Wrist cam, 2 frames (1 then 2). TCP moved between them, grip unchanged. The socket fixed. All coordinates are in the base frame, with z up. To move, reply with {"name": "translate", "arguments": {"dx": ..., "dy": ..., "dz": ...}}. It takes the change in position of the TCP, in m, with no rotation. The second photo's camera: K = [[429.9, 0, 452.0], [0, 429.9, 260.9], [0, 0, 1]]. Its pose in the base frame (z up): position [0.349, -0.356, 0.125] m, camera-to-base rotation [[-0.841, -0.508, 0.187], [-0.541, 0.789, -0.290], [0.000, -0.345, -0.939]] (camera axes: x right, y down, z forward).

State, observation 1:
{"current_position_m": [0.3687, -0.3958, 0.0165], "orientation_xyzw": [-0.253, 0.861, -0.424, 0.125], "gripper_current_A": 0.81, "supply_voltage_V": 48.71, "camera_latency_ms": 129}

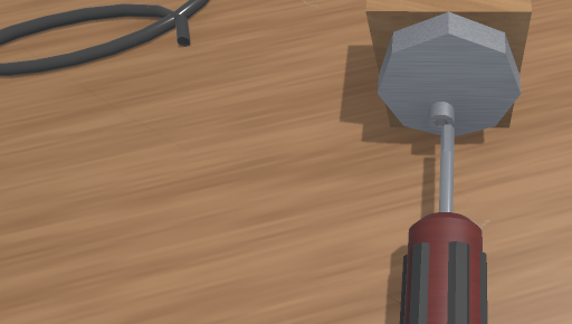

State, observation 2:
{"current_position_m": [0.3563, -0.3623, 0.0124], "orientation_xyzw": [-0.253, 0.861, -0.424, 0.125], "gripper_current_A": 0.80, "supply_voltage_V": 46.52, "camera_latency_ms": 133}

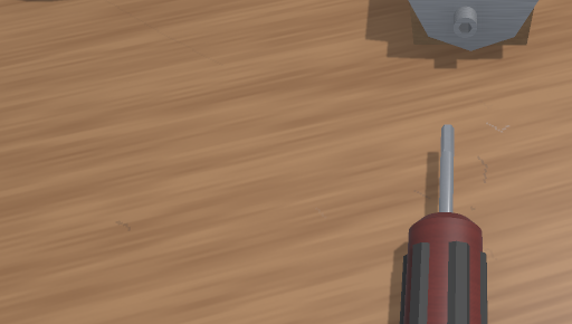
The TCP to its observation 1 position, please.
{"name": "translate", "arguments": {"dx": 0.0124, "dy": -0.0335, "dz": 0.0041}}
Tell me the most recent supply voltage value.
46.52 V
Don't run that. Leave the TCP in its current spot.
{"name": "translate", "arguments": {"dx": 0.0000, "dy": 0.0000, "dz": 0.0000}}
